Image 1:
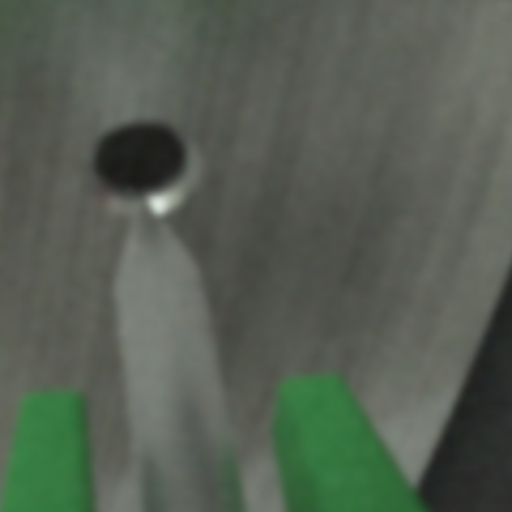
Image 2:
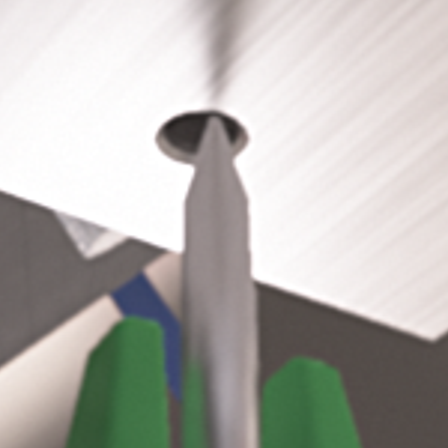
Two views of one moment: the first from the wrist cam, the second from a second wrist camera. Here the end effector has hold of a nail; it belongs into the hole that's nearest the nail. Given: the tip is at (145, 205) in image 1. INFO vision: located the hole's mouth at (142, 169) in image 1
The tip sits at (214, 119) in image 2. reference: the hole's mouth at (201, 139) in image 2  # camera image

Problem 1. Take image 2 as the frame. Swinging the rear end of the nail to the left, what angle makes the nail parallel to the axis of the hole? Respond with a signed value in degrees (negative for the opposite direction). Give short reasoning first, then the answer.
Tip at (214, 119)
20 mm back along its center line: (218, 333)
If it were straight, that would be at (218, 333)
The difference has a component of 0.0 px to the left
At about 13.53 px/mm, that's 0.0 / 13.53 = 0.0 mm
Its rear end leans asin(0.0 / 20) = 0° that way
So: 0
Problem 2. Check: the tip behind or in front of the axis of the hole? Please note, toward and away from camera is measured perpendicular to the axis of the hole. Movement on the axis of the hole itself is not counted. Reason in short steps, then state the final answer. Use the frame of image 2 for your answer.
Image 2: tip at (214, 119), hole at (201, 139)
Image 1: tip at (145, 205), hole at (142, 169)
Let g be the gap along the axis, d the offset away from image 2's camera, and s the offset to the right in image 2
s ≈ 1.1 mm
In image 2 it looks -1.6 mm out along the axis: 0.8 g + 0.61 d = -1.6
In image 1 it looks 2.6 mm out along the axis: 0.6 g - 0.76 d + 0.25 s = 2.6
Solving: g = 0.2 mm, d = -2.9 mm
So: In front
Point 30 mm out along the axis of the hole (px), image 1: (195, 503)
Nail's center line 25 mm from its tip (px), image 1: (187, 470)
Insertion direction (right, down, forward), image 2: [-0.03, -0.70, 0.72]
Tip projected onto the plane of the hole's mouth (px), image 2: (214, 117)
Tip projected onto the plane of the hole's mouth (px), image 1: (145, 204)
